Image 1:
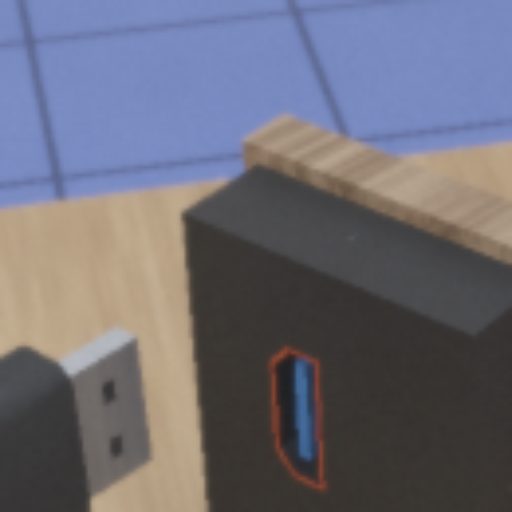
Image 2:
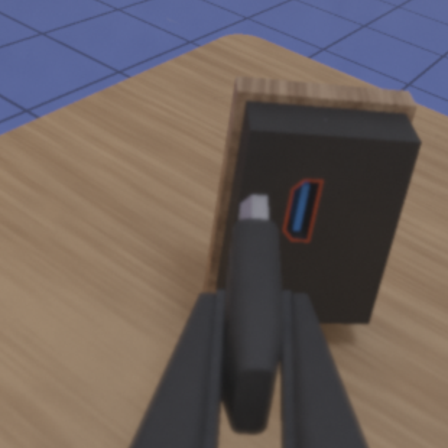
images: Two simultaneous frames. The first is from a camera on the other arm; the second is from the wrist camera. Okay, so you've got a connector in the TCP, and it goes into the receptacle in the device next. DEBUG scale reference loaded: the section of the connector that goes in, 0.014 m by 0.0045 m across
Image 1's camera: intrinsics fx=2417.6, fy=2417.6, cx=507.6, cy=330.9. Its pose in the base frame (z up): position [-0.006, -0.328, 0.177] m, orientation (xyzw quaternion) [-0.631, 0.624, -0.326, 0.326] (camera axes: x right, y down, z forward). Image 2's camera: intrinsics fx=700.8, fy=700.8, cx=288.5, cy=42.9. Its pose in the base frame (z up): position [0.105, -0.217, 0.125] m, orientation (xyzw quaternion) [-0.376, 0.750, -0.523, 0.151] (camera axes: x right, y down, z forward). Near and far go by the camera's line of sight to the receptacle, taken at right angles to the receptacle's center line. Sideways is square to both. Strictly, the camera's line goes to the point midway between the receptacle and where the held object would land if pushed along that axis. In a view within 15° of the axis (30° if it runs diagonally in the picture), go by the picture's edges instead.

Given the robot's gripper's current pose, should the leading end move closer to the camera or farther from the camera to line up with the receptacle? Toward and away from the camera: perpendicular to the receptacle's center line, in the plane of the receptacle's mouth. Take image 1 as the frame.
Closer
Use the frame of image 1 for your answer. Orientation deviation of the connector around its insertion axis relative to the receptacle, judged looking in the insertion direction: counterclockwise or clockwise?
counterclockwise
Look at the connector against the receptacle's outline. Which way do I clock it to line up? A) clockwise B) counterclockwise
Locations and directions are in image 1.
A
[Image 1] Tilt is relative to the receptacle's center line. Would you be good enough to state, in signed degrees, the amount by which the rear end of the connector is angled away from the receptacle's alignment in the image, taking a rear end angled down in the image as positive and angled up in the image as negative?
-3°
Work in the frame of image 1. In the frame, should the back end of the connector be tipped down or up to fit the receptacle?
down
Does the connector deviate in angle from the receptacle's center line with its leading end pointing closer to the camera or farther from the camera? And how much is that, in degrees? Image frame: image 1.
3° closer
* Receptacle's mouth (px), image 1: [297, 415]
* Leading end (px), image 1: [130, 389]
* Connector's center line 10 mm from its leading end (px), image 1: [49, 439]
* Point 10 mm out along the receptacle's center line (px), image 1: [227, 468]
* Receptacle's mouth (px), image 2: [301, 210]
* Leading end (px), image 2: [250, 225]
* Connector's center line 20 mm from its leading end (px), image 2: [251, 309]
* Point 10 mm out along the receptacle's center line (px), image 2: [309, 245]
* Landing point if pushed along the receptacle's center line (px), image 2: [246, 191]
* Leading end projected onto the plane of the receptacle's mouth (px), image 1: [201, 340]
